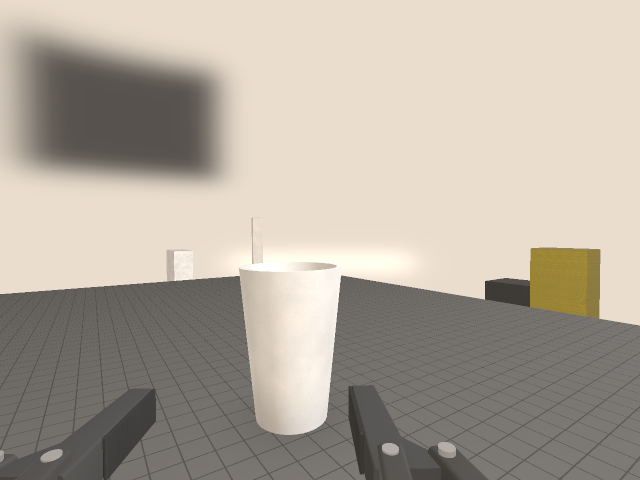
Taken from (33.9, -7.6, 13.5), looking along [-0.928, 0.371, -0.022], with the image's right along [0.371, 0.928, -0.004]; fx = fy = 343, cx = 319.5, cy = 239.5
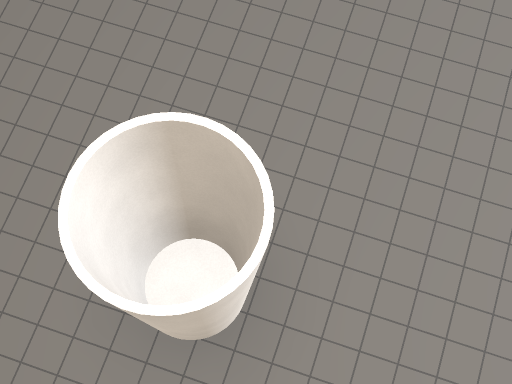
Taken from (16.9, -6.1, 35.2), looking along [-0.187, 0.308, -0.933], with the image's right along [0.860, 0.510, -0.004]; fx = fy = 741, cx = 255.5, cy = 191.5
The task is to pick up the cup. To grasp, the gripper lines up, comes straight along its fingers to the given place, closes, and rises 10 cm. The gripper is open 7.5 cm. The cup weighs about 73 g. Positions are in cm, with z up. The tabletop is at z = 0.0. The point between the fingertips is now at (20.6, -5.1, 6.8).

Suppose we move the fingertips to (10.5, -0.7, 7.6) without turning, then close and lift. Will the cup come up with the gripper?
Yes
